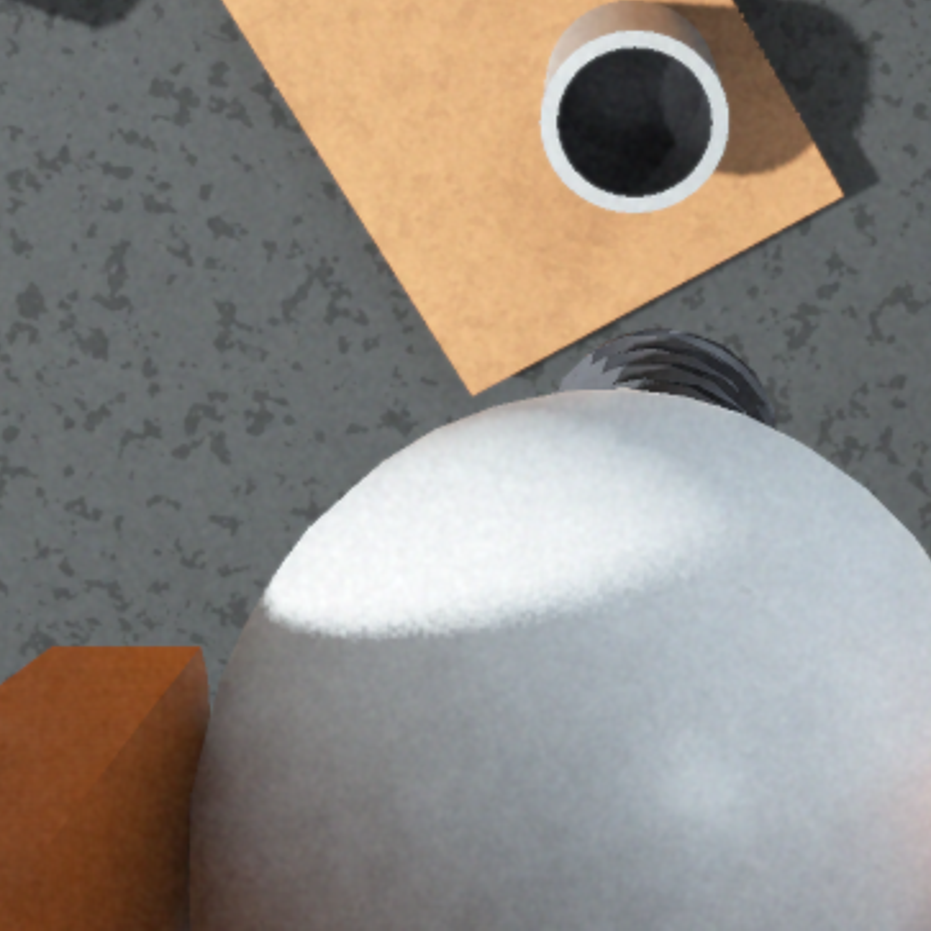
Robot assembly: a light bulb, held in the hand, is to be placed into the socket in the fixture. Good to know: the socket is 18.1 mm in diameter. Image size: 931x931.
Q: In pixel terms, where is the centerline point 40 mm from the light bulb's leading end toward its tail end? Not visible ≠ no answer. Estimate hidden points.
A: (607, 818)

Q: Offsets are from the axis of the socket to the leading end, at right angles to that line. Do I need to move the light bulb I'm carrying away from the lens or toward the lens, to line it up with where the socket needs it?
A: I need to move it toward the lens.

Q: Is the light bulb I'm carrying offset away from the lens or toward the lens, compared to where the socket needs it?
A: It's offset away from the lens.

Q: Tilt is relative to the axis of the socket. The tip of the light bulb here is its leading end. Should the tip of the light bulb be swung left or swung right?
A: It should be swung left.

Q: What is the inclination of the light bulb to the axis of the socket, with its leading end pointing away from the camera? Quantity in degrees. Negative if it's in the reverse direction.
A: 1

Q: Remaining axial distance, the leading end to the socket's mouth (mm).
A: 69 mm

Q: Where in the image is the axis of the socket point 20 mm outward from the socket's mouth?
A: (638, 174)

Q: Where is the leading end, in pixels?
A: (664, 432)

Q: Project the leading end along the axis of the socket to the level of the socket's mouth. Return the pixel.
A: (640, 159)

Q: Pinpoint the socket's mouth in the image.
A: (634, 122)

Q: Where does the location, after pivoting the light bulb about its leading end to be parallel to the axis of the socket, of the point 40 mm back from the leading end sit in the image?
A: (698, 826)

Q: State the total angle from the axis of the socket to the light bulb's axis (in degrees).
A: 6 deg
